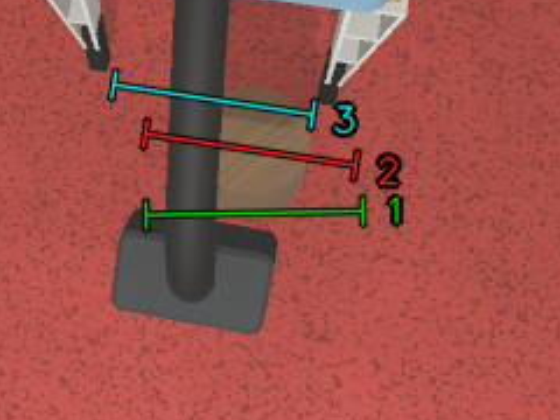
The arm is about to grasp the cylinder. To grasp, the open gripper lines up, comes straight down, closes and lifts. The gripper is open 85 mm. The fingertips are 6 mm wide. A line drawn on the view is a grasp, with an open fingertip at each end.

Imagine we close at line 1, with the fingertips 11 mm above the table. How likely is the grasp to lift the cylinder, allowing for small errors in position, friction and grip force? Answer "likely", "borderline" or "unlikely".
unlikely
